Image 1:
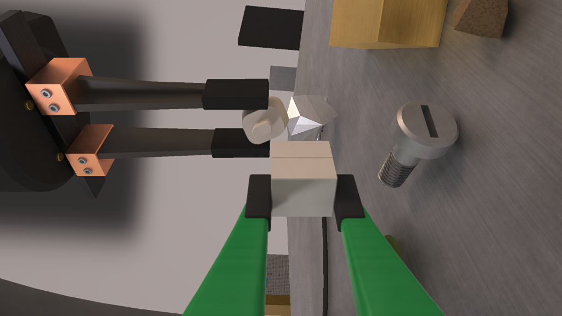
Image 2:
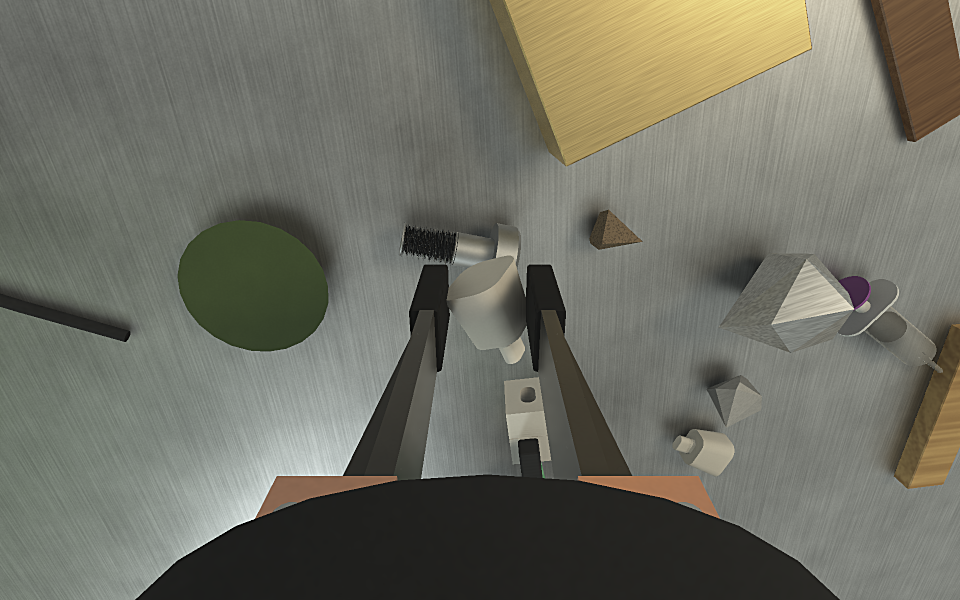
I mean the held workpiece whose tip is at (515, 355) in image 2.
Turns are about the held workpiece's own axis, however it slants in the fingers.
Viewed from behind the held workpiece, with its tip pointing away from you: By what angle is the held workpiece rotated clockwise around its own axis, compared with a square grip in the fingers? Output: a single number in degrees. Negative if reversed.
24
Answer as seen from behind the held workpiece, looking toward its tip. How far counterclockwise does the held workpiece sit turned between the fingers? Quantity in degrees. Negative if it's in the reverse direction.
-24
